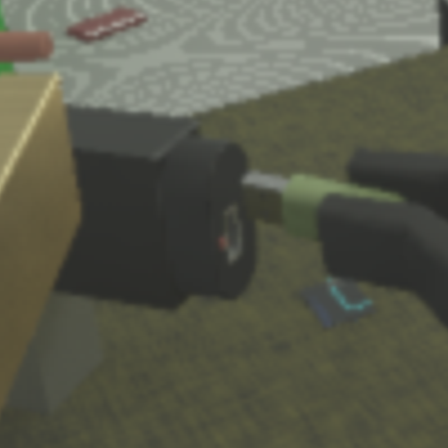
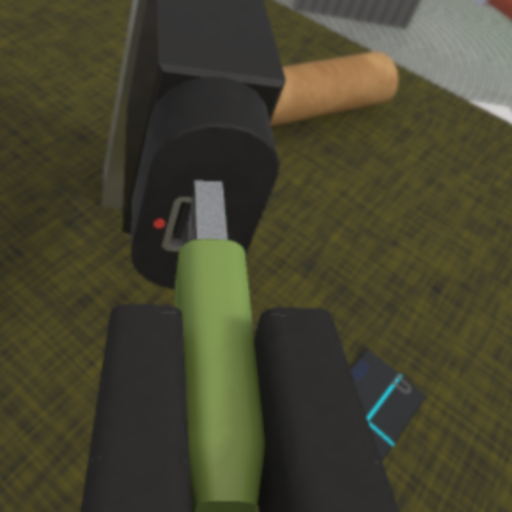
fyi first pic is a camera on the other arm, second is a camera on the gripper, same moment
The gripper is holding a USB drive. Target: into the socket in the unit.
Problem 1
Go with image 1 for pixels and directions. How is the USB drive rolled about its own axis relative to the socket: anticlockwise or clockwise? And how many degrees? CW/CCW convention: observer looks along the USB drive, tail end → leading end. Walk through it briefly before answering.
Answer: Across its leading end, its midline runs from (245, 175) to (249, 213)
Matched to the socket, that would run from (246, 174) to (248, 215)
So it's rolled about 8° anticlockwise
Answer: 8° anticlockwise

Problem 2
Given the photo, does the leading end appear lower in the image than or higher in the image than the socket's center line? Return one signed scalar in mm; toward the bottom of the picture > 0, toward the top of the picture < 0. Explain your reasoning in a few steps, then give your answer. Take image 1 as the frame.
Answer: Leading end at (247, 195), socket at (232, 233)
Gap along the axis ≈ 5.7 mm
Pushed straight in, it lands at (227, 192)
Its miss has a component of 40.1 px toward the top of the picture
Scale that way ≈ 3.97 px/mm
Offset = 40.1 / 3.97 = 10.1 mm
Answer: -10.1

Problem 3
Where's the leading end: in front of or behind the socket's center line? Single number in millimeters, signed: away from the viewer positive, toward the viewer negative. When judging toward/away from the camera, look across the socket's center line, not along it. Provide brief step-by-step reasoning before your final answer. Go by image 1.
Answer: Image 1: leading end at (247, 195), socket at (232, 233)
Image 2: leading end at (204, 204), socket at (187, 225)
Let g be the gap along the axis, d the offset away from image 1's camera, and s the offset downward in image 1
s ≈ -10.1 mm
In image 1 it looks 2.1 mm out along the axis: 0.89 g + 0.46 d + 0.01 s = 2.1
In image 2 it looks 3.1 mm across the axis (right is positive): 0.68 d - 0.73 s = 3.1
Solving: g = 5.7 mm, d = -6.3 mm
Answer: -6.3

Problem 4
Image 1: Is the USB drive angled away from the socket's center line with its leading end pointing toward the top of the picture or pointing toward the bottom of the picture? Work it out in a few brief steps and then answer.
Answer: Leading end at (247, 195)
10 mm back along its center line: (283, 202)
If it were straight, that would be at (283, 199)
The difference has a component of 2.9 px toward the bottom of the picture
At about 4.05 px/mm, that's 2.9 / 4.05 = 0.7 mm
Its tail end leans asin(0.7 / 10) = 4° that way, so its leading end points toward the top of the picture
Answer: Up

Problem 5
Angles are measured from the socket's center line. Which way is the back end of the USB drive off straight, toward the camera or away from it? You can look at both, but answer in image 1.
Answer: Away from the camera, by 2°.

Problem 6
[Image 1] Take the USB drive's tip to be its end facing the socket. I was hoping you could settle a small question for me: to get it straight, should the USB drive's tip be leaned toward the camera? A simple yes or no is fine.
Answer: No

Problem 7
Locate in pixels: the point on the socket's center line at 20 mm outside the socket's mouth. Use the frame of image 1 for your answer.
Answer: (303, 243)

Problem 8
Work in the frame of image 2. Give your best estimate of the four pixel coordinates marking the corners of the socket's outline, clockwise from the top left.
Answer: (181, 201), (207, 204), (192, 248), (168, 246)

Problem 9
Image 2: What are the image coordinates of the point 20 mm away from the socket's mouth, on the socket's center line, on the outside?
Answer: (193, 322)

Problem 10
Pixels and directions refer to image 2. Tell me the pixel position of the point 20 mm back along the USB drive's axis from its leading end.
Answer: (211, 315)

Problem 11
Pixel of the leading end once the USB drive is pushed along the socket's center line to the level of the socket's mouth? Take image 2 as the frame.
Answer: (202, 179)
